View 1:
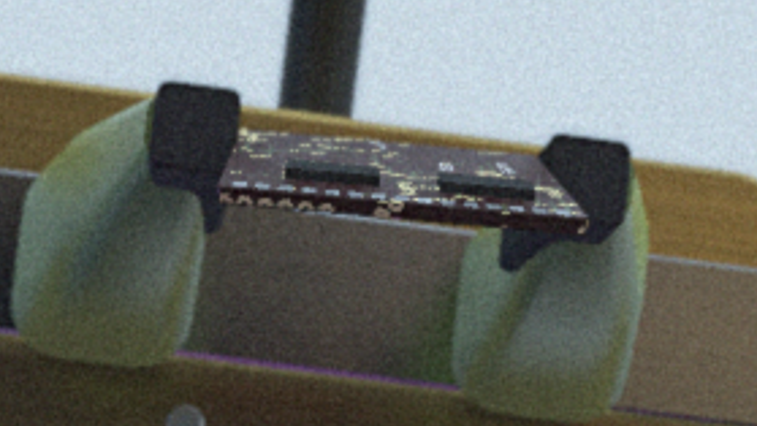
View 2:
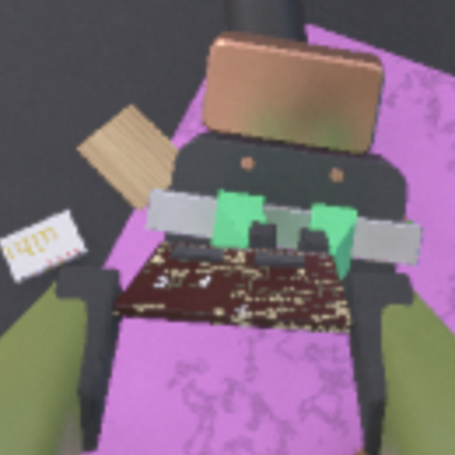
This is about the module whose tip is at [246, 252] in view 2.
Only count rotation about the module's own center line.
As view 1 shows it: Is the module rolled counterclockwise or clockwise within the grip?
counterclockwise

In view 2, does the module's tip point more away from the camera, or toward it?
away

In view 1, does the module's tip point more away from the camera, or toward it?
toward
